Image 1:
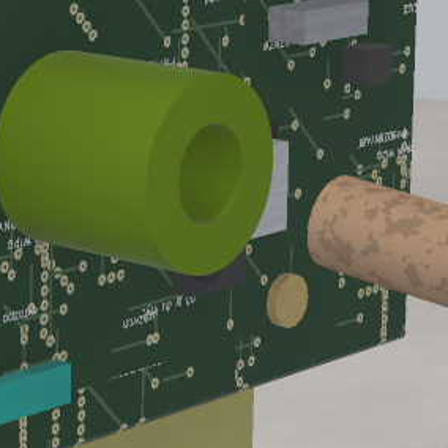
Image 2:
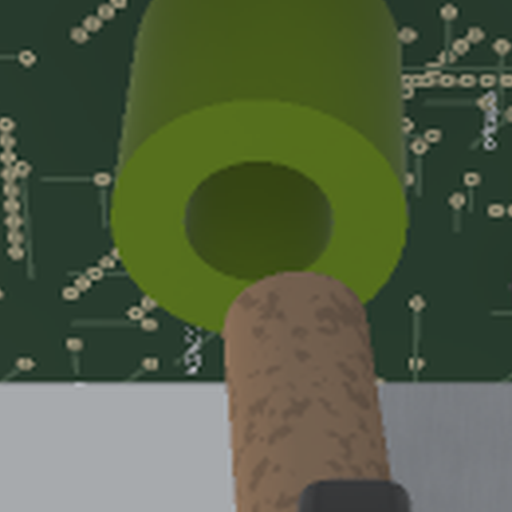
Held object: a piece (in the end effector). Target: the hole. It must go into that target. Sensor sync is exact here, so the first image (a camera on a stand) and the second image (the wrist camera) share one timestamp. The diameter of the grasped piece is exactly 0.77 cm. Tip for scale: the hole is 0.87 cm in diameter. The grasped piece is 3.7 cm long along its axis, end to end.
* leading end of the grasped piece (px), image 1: (335, 221)
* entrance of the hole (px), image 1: (211, 174)
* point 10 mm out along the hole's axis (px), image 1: (309, 193)
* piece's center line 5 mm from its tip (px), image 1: (387, 237)
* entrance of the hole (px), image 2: (258, 222)
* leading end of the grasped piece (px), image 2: (295, 328)
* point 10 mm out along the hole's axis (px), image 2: (252, 338)
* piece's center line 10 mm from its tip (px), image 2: (310, 463)
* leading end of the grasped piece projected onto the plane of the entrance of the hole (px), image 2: (299, 197)
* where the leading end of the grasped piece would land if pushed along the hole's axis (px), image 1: (224, 199)
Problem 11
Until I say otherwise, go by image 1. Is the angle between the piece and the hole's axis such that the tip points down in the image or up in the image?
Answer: up
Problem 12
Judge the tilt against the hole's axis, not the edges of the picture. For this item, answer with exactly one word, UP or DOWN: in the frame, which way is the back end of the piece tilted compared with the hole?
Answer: DOWN
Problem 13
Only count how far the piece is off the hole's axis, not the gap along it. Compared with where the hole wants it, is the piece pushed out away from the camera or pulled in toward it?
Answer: Pushed out
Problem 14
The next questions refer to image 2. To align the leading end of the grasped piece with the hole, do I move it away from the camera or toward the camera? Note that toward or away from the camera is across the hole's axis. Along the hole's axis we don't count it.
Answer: away
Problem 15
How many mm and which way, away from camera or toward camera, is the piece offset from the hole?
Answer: 2 mm toward the camera.
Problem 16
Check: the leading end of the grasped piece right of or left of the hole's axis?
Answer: right
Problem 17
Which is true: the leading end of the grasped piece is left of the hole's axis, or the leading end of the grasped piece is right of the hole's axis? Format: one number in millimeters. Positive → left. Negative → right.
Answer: -2
